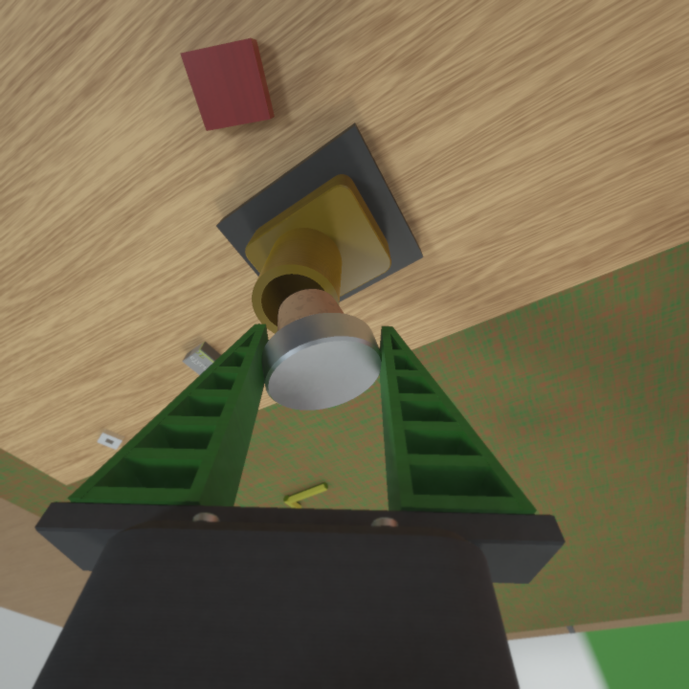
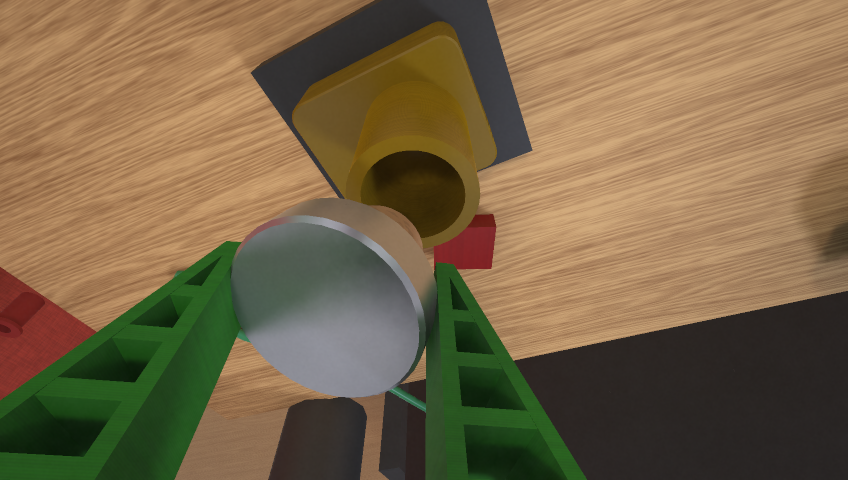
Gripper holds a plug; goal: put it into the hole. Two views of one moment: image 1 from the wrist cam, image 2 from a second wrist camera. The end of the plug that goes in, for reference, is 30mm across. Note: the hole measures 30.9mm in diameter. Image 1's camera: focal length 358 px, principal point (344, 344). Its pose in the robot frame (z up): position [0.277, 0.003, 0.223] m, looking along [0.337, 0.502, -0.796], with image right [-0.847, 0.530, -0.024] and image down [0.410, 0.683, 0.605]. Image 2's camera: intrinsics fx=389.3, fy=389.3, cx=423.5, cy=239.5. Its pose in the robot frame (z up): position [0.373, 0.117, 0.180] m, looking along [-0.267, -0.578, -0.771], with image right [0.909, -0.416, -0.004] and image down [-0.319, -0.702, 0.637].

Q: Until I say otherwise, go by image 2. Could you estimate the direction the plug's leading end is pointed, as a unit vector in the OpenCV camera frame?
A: [0.25, -0.39, 0.89]
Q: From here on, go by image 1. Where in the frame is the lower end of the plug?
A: (308, 311)
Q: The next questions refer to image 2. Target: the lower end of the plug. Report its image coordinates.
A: (380, 247)
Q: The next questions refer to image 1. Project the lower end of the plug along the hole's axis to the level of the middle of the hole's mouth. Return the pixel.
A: (311, 292)
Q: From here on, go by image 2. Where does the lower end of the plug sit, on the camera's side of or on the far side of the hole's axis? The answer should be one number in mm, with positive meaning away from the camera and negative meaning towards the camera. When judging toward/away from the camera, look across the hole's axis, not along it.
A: 6
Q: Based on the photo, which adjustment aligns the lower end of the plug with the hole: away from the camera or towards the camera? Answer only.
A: towards
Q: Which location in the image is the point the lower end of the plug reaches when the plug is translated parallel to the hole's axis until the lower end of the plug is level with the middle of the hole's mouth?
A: (385, 213)
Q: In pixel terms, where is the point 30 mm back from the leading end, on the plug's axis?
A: (329, 307)
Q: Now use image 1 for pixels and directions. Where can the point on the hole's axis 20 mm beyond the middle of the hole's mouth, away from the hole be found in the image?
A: (288, 330)
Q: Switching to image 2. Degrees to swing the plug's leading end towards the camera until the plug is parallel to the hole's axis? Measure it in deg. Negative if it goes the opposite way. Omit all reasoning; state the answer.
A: 14
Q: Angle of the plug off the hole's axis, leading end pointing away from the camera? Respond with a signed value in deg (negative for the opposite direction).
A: 14
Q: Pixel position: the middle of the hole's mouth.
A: (413, 198)
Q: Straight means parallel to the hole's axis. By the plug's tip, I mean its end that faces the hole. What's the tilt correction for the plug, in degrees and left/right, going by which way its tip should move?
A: 16° left
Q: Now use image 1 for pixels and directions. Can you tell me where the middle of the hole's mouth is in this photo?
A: (295, 305)
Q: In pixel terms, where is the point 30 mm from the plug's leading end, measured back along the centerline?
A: (324, 370)
